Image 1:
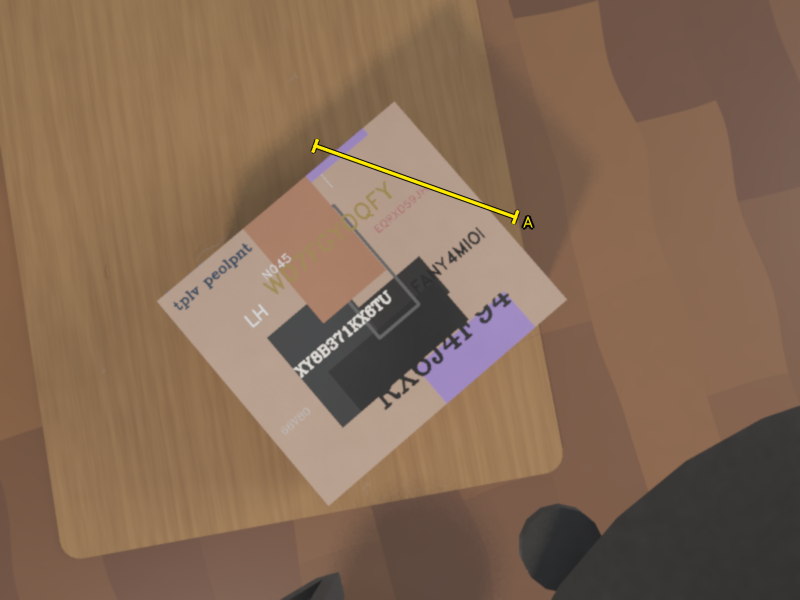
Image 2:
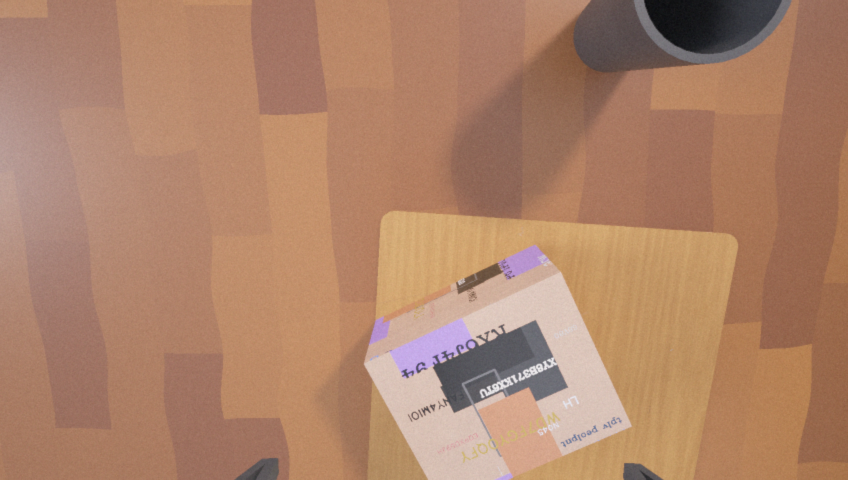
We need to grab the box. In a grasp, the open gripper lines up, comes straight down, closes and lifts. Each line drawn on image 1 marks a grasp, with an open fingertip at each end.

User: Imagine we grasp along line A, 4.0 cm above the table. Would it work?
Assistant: No.
